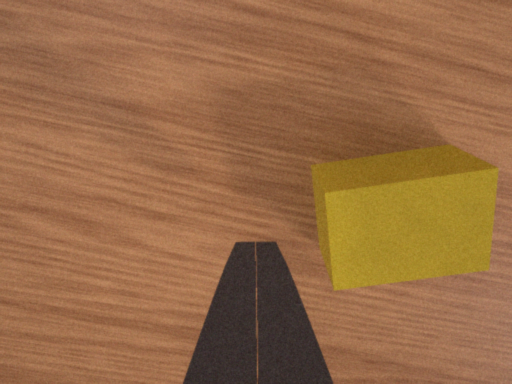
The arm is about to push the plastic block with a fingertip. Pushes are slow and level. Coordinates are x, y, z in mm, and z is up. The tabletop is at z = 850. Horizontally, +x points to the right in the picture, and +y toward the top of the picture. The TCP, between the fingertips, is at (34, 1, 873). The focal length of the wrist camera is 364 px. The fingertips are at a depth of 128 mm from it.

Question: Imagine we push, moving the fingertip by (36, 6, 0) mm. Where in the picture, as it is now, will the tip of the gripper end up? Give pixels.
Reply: (358, 232)

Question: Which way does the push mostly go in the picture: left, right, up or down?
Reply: right

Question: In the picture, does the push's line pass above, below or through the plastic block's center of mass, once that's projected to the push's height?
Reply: Through it

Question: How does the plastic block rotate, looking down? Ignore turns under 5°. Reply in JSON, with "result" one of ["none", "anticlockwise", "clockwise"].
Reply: {"result": "none"}
